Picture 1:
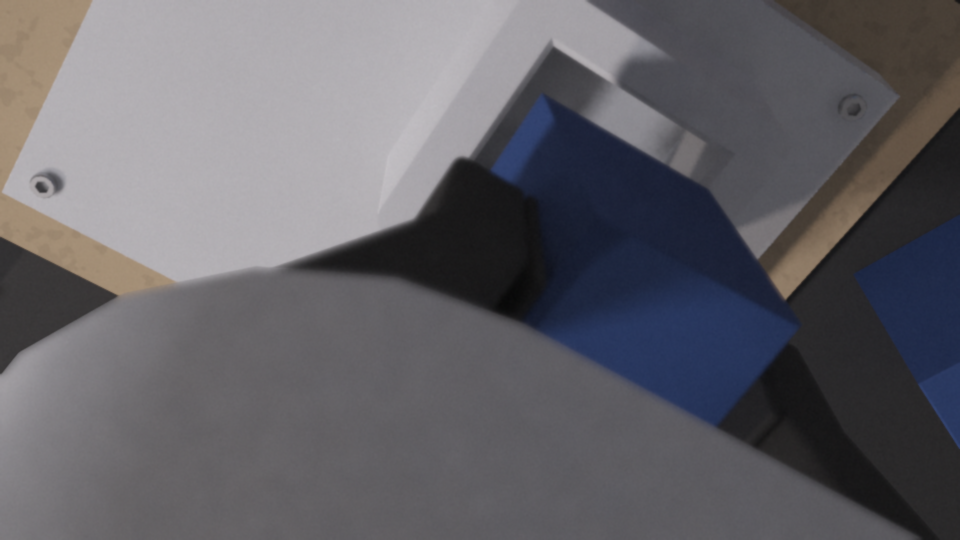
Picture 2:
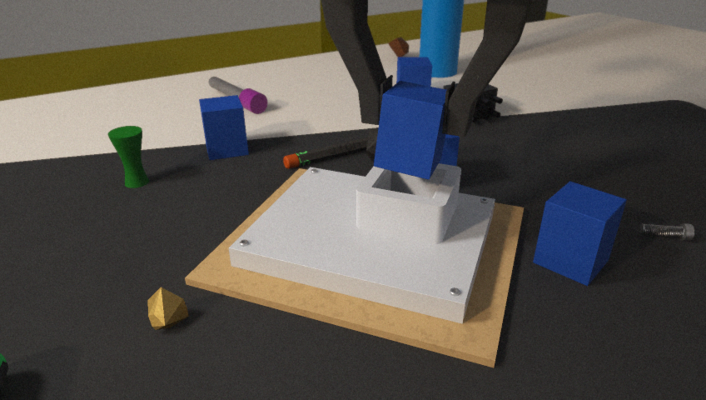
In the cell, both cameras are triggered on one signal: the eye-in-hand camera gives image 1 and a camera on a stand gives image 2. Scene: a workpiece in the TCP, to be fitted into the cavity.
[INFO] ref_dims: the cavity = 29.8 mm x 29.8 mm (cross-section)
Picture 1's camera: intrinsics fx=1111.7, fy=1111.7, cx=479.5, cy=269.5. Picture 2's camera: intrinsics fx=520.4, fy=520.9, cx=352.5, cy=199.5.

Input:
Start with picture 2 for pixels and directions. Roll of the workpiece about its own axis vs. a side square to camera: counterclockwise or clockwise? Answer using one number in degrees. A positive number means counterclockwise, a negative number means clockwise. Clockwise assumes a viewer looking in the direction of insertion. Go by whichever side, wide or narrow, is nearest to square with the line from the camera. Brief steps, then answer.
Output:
Across its leading end, its midline runs from [381, 156] to [435, 169]
Square to the camera, that would run from [380, 158] to [435, 167]
So it's rolled about 11° clockwise
Final answer: -11
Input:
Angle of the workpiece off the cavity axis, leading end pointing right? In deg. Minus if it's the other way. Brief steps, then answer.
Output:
Leading end at [408, 163]
30 mm back along its center line: [417, 106]
If it were straight, that would be at [411, 106]
The difference has a component of 6.1 px right
At about 2.1 px/mm, that's 6.1 / 2.1 = 2.9 mm
Its rear end leans asin(2.9 / 30) = 6° that way, so its leading end points left
Final answer: -6
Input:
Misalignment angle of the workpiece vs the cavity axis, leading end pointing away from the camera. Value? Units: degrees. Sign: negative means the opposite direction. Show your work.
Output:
Leading end at [408, 163]
30 mm back along its center line: [417, 106]
If it were straight, that would be at [411, 106]
The difference has a component of 1.0 px farther from the camera
At about 0.72 px/mm, that's 1.0 / 0.72 = 1.4 mm
Its rear end leans asin(1.4 / 30) = 3° that way, so its leading end points closer to the camera
Final answer: -3
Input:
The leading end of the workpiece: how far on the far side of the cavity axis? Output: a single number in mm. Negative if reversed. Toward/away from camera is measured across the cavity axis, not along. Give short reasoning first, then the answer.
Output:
Picture 2: leading end at [408, 163], cavity at [410, 178]
Picture 1: leading end at [569, 223], cavity at [580, 184]
Let g be the gap along the axis, d the offset away from picture 2's camera, and s the offset to the right in picture 2
s ≈ -1.7 mm
In picture 2 it looks 7.7 mm out along the axis: 0.89 g + 0.46 d = 7.7
In picture 1 it looks 5.0 mm out along the axis: 0.43 g - 0.78 d + 0.46 s = 5.0
Solving: g = 9.7 mm, d = -2.1 mm
Final answer: -2.1
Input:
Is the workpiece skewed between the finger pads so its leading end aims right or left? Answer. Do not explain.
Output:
left
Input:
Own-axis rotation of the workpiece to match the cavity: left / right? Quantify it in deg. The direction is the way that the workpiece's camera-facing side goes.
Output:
0 degrees
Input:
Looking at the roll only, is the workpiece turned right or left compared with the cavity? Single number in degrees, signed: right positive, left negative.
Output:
0
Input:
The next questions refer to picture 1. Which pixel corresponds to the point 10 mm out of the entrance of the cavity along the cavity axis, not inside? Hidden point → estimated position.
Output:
[585, 215]
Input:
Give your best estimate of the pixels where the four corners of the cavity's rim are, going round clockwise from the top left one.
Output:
[554, 48], [724, 156], [603, 305], [440, 212]
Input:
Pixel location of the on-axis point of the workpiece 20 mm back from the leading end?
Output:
[597, 294]
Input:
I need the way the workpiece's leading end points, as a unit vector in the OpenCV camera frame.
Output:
[-0.11, -0.48, 0.87]
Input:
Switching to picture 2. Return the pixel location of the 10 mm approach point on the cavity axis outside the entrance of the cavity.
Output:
[411, 161]
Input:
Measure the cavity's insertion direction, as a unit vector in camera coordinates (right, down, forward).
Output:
[0.00, 0.87, 0.50]
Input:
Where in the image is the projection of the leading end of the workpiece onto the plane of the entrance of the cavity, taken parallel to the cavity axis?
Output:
[407, 180]
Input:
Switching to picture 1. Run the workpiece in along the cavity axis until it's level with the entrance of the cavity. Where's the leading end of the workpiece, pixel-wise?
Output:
[564, 193]
